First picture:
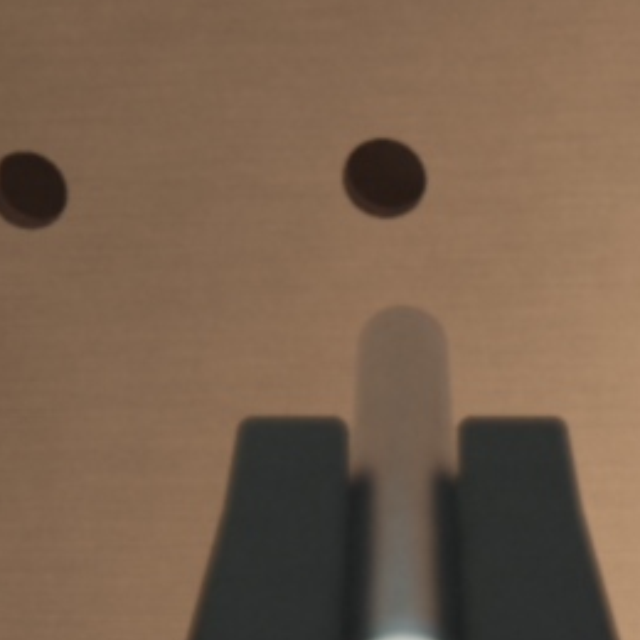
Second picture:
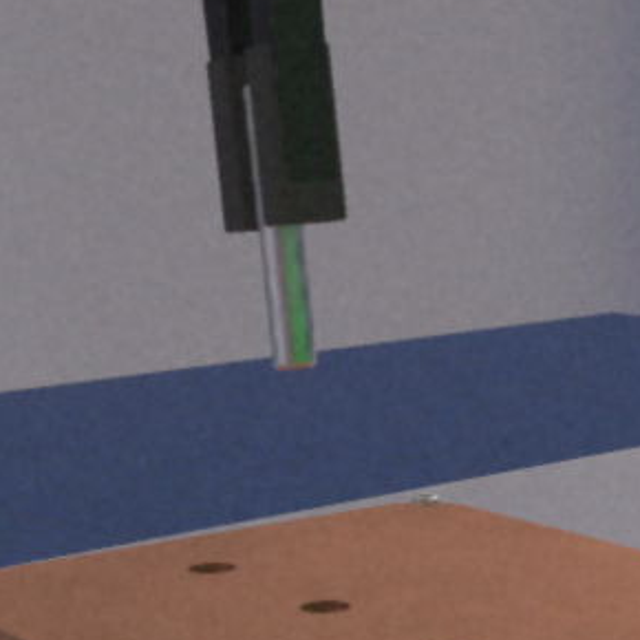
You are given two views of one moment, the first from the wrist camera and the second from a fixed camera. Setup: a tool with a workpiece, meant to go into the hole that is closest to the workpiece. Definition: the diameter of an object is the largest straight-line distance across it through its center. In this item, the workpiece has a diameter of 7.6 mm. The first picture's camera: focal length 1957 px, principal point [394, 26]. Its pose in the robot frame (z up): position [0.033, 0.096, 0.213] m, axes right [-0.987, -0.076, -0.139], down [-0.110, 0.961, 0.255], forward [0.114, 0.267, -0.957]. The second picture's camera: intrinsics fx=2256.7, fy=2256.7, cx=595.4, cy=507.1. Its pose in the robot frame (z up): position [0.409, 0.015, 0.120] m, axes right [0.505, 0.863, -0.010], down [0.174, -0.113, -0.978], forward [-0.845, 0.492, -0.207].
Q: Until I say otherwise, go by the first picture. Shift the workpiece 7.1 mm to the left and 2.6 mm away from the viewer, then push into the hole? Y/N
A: No. Tilt the workpiece's tail end 7° to the left and 3° away from the viewer, pivoting on its tip. Then make that move, and push it straight in.
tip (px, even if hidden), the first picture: [402, 344]
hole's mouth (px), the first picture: [384, 178]
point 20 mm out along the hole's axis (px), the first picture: [353, 248]
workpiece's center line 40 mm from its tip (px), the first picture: [402, 599]
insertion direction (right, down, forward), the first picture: [0.14, -0.26, 0.96]
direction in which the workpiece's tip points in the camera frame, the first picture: [0.00, -0.25, 0.97]
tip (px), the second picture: [295, 368]
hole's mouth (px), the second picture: [324, 606]
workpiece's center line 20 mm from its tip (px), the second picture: [283, 252]
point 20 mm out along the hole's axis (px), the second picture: [320, 494]
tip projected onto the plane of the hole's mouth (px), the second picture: [304, 598]
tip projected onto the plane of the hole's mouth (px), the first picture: [456, 181]
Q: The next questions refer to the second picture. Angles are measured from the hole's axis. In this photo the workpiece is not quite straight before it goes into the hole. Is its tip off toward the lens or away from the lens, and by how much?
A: Toward the lens, 7°
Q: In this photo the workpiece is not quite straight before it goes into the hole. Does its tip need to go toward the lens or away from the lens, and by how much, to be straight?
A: Away from the lens, 7°
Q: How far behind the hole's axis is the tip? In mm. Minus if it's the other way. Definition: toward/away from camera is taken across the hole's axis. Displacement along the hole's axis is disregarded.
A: 6.7
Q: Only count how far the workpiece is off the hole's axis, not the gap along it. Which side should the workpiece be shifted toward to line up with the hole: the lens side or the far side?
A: the lens side
